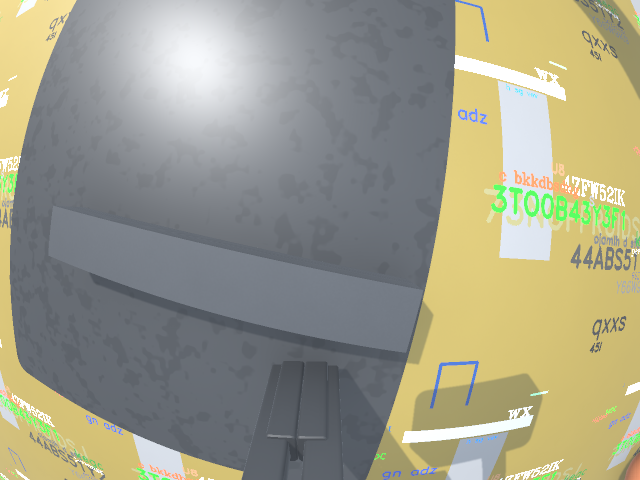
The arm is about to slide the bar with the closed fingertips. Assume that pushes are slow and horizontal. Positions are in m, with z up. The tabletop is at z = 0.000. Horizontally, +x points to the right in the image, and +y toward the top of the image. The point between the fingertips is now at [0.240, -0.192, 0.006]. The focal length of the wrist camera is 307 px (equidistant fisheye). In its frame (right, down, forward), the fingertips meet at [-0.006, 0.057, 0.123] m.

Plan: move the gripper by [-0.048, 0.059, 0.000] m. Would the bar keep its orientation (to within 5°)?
No

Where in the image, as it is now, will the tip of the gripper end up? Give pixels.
[191, 235]
